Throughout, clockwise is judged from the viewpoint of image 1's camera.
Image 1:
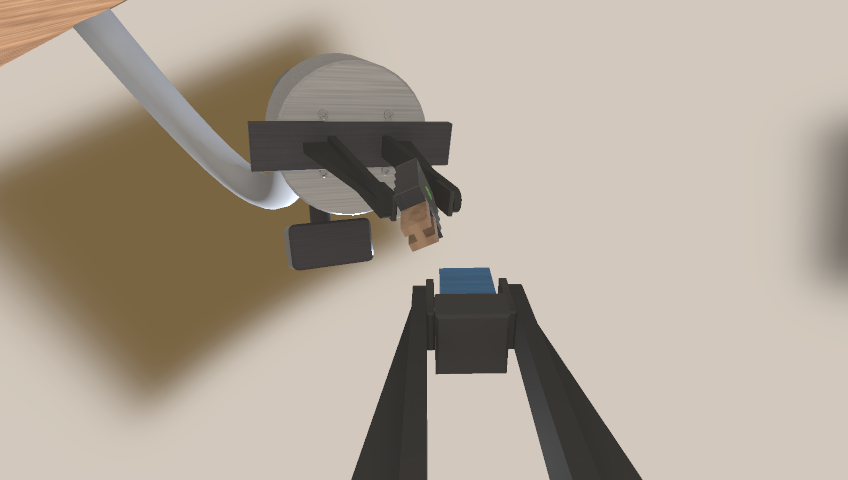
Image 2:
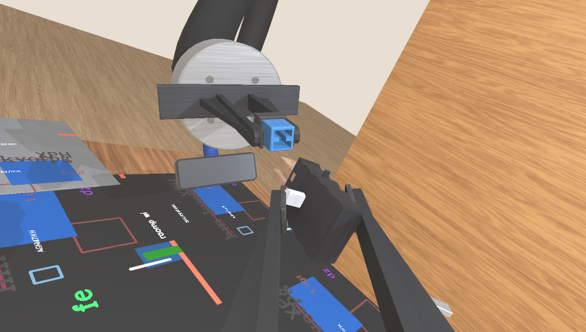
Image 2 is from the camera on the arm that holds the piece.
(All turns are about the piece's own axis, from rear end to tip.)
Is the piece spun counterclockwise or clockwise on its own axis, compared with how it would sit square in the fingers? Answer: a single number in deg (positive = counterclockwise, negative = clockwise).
29.4

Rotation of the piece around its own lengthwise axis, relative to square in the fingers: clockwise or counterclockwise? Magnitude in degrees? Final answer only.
29.4 degrees counterclockwise
